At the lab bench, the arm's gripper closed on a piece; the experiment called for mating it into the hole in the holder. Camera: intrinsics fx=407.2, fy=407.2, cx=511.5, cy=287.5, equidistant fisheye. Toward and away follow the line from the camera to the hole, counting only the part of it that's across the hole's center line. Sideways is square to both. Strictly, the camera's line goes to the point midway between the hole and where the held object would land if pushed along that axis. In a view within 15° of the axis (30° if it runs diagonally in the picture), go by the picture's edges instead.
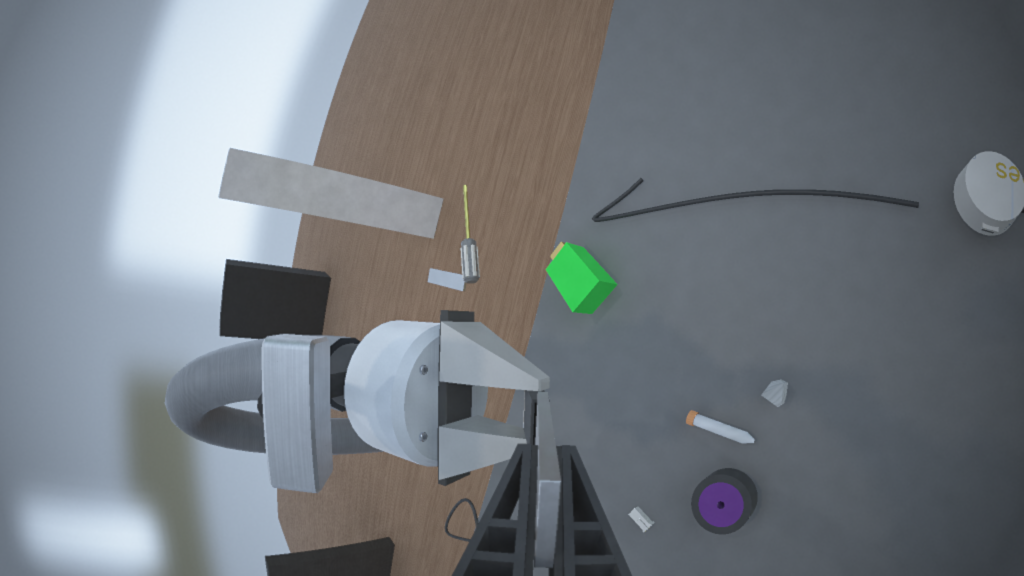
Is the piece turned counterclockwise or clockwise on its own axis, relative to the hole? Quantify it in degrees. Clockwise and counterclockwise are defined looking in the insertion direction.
0 deg
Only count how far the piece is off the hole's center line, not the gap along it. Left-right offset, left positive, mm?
-2.5 mm
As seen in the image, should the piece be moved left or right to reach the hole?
Left
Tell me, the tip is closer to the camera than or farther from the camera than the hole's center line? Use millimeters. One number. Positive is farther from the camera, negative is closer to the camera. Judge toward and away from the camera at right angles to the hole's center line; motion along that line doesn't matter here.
-5.2
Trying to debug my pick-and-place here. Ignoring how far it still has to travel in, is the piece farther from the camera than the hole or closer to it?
Closer
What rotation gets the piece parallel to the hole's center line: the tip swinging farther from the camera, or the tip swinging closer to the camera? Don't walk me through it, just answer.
Closer
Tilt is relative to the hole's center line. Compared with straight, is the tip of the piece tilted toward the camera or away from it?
The tip is tilted 2° away from the camera.
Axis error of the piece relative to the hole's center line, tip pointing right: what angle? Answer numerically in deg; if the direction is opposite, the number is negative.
5
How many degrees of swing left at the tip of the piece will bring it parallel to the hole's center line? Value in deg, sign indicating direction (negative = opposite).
5
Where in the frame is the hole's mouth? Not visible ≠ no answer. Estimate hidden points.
(539, 426)
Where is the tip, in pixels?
(541, 415)
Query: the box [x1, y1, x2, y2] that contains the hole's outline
[532, 402, 546, 449]
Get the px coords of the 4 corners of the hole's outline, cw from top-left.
(534, 402), (546, 402), (543, 449), (532, 449)
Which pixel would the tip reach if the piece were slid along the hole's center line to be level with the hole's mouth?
(540, 413)
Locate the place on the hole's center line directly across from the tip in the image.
(540, 429)
